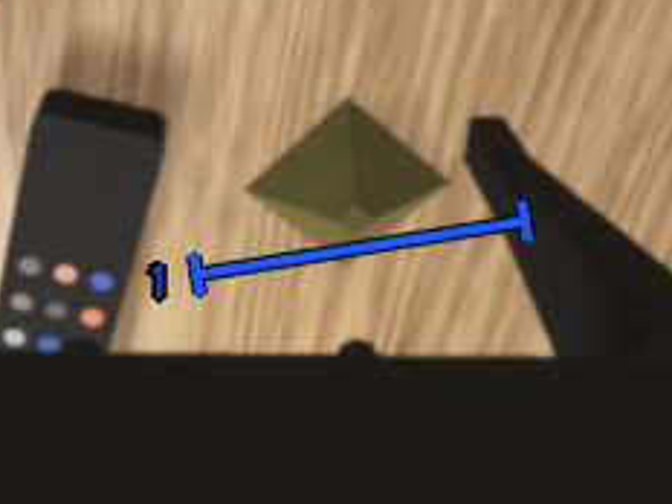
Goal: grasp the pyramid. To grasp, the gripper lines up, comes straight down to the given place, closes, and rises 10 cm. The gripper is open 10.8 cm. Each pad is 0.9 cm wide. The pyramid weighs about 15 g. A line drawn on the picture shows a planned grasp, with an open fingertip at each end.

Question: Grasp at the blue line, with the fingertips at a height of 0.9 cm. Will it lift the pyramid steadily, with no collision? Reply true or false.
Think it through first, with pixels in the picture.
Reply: Open fingertips: (197, 274) and (525, 221)
Way in: clear.
The fingers overlap it by 0.3 cm from their tips.
They meet a corner or a slope.
That's too steep for friction to hold.
Answer: false
